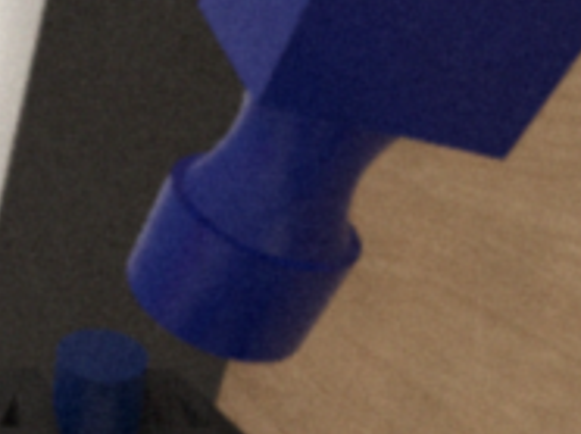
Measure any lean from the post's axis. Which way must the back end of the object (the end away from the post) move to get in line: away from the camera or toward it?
Away from the camera
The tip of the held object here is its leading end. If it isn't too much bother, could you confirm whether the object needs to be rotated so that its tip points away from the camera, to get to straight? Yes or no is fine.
No
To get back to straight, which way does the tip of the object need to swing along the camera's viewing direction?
Toward the camera
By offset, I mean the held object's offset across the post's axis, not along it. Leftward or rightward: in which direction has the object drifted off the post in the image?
Rightward
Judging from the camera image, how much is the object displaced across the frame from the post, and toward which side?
12.5 mm toward the right
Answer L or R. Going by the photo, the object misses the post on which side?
R
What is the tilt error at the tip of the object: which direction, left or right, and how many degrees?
Left, 15°
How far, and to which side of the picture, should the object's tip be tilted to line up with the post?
15° to the right
